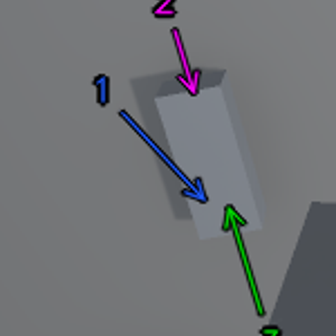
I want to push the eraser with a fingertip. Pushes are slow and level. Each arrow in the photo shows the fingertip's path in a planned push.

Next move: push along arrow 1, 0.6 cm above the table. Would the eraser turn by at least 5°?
Yes.
